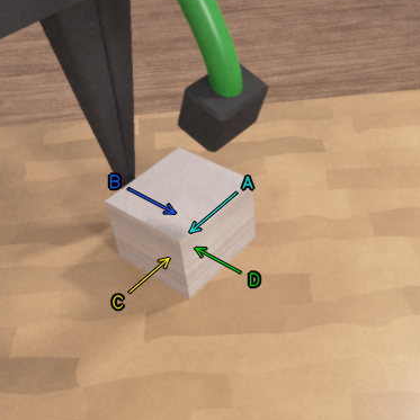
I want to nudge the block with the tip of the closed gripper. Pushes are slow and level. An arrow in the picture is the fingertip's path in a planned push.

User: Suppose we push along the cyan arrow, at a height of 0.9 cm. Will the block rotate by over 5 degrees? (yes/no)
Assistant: no
